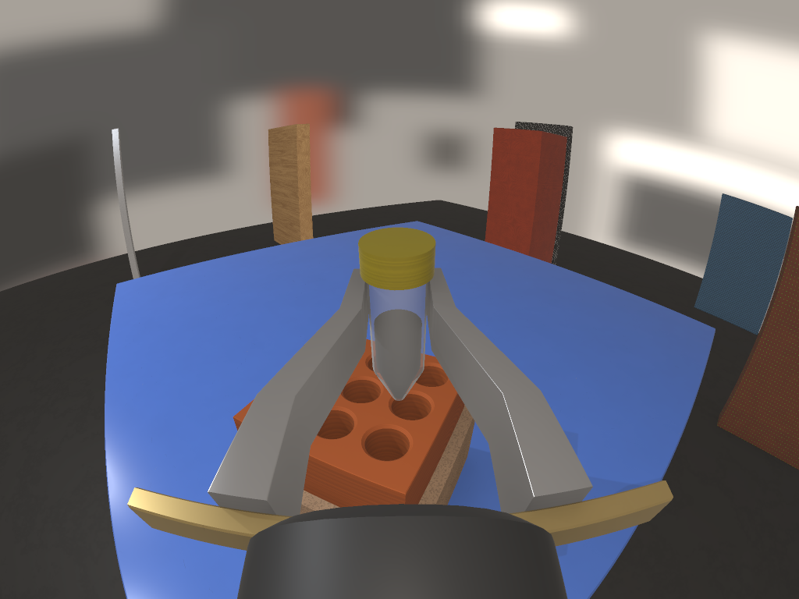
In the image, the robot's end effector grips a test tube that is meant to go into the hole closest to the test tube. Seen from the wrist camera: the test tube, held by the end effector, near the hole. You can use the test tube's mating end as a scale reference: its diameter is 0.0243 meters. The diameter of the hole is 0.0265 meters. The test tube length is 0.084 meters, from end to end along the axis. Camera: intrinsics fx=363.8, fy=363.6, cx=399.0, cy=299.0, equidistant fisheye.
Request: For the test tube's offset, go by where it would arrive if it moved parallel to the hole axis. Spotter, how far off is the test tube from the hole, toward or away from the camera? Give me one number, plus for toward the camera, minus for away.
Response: +4 mm
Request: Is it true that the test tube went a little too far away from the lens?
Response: No
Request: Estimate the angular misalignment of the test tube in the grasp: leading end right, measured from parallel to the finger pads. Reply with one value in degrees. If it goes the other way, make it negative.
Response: 0
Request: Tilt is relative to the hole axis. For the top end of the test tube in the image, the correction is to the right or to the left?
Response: right
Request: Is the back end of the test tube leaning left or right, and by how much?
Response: Left, 2°
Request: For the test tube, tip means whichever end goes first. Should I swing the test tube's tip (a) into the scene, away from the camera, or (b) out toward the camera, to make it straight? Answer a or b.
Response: b
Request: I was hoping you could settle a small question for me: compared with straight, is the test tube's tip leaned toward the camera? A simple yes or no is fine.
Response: No
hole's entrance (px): (387, 441)
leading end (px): (398, 396)
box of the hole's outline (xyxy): [364, 426, 409, 458]
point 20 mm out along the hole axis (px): (387, 417)
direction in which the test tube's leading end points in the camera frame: [0.01, 0.84, 0.54]
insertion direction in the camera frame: [-0.02, 0.91, 0.42]
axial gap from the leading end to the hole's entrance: 39 mm
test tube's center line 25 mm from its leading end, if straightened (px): (400, 356)
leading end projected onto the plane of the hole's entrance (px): (397, 447)
